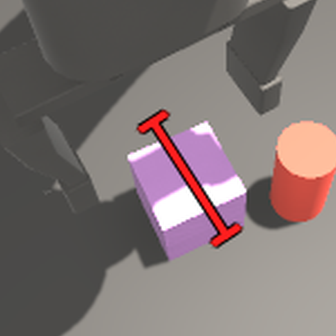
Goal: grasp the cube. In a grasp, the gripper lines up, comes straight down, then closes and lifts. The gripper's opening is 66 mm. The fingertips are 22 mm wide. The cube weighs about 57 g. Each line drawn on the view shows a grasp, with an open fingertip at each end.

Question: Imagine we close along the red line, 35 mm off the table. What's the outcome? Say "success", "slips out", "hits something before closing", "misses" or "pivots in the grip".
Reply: success
